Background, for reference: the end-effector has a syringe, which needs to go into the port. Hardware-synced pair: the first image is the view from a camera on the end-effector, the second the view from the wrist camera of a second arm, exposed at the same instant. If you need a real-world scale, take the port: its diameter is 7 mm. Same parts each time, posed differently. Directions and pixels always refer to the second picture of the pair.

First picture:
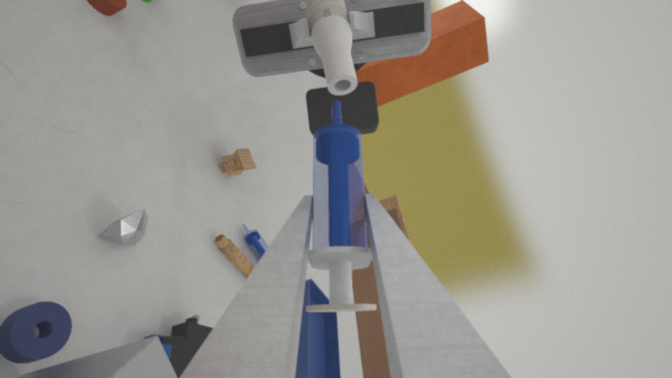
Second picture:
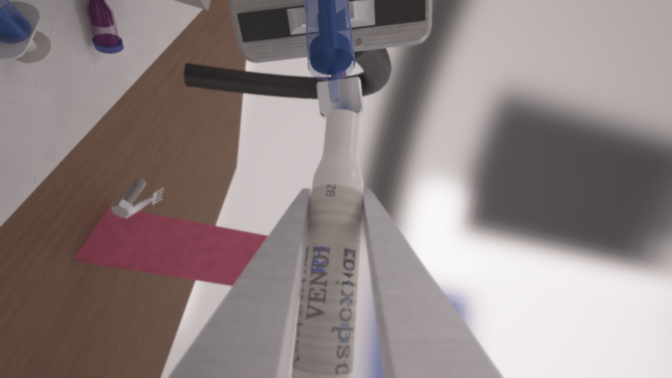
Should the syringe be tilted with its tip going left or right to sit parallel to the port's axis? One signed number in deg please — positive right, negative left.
-8.6

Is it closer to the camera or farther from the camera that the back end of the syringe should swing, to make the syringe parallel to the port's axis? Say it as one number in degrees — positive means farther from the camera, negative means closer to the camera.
-1.6

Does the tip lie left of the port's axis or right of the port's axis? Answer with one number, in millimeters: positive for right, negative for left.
-3.9

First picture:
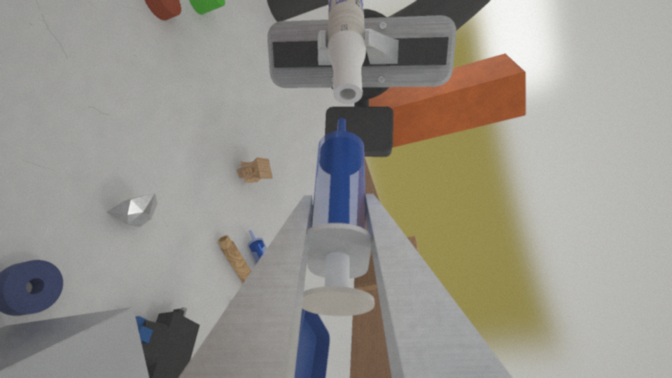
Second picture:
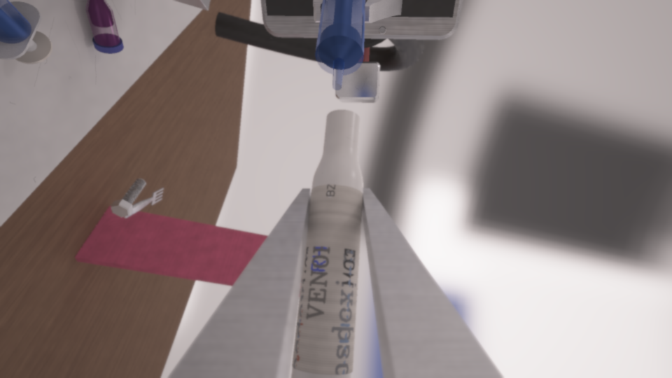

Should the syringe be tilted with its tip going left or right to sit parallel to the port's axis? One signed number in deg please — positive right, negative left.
-0.6

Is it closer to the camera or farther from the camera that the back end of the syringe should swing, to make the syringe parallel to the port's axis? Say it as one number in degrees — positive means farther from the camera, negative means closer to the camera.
-10.2

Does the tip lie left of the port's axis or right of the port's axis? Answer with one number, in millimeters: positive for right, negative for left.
-3.3

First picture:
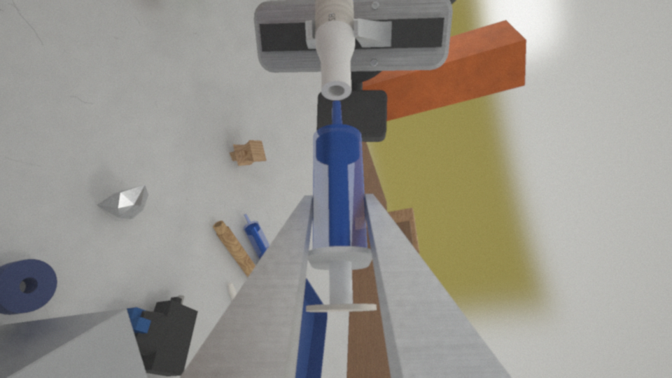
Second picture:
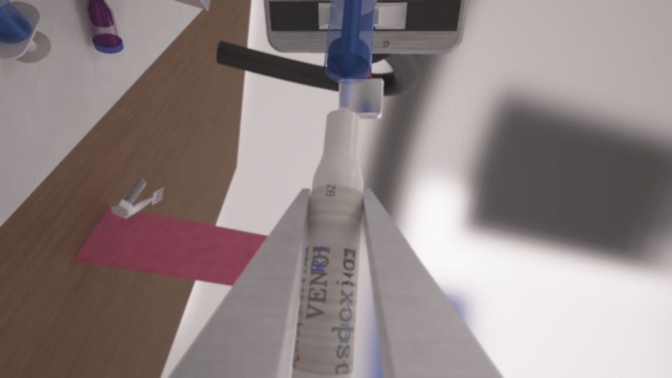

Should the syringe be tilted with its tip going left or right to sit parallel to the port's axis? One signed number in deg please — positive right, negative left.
0.0

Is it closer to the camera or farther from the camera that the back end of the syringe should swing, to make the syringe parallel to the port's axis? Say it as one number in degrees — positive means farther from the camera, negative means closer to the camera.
0.0

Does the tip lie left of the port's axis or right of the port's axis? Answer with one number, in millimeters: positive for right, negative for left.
0.0
